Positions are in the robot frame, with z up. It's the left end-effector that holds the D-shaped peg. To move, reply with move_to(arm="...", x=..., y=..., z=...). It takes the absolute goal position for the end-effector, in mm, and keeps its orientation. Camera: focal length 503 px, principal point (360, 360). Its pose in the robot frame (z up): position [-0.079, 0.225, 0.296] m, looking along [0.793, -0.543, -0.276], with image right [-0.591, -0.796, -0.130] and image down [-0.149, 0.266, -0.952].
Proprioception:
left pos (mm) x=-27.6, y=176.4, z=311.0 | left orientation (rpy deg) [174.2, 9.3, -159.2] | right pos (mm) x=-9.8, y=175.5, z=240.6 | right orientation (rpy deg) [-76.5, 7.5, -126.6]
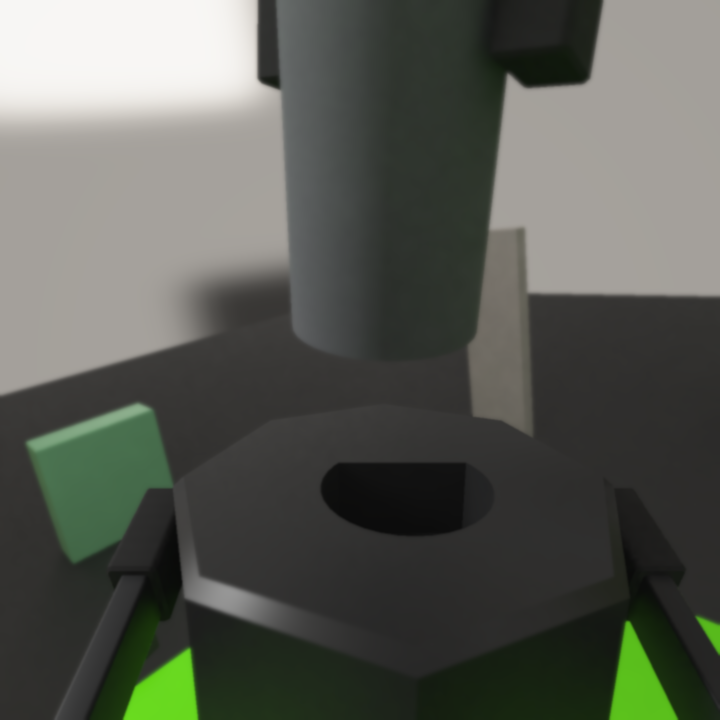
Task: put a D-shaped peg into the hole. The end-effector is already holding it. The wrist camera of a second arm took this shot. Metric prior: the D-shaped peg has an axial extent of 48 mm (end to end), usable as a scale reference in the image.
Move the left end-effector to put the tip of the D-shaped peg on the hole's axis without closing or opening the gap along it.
move_to(arm="left", x=-31.3, y=174.3, z=310.5)
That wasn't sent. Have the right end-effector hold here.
move_to(arm="right", x=-9.8, y=175.5, z=240.6)
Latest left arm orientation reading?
[174.2, 9.3, -159.2]
